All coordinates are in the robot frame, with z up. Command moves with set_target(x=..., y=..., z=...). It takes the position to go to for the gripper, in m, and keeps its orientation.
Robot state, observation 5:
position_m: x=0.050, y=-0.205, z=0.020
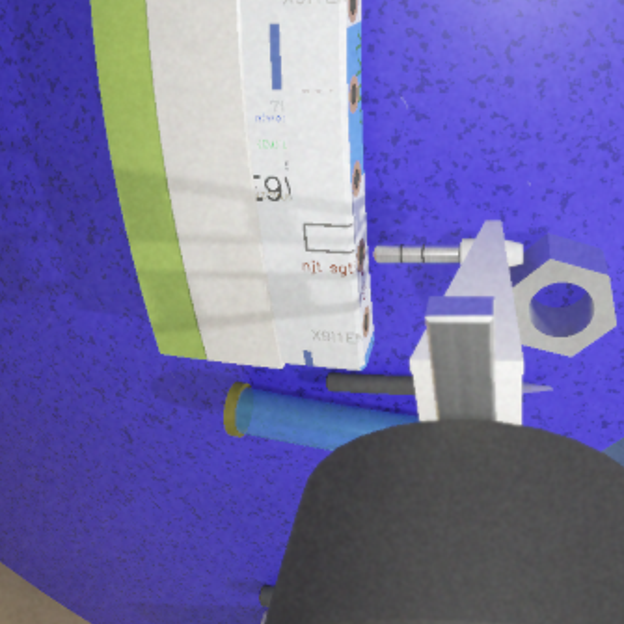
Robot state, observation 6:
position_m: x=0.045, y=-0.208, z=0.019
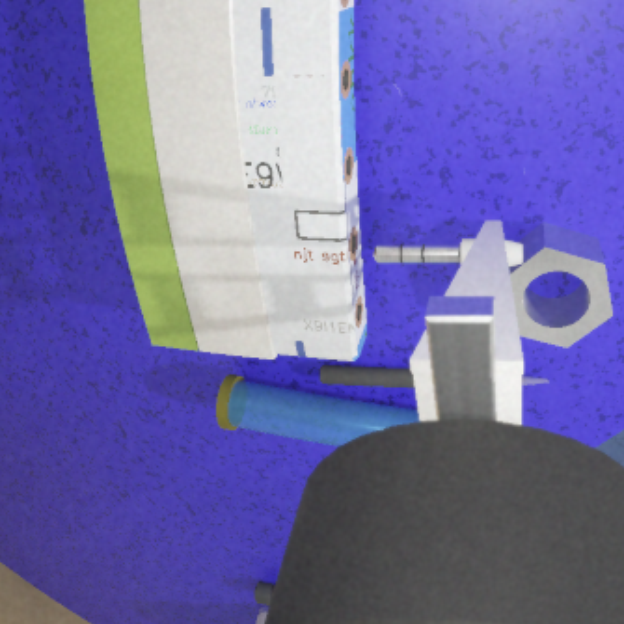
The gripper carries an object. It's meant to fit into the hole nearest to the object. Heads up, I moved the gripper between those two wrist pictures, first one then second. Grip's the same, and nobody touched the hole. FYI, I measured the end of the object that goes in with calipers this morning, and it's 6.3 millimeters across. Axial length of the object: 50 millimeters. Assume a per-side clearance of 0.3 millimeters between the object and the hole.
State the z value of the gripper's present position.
0.019 m
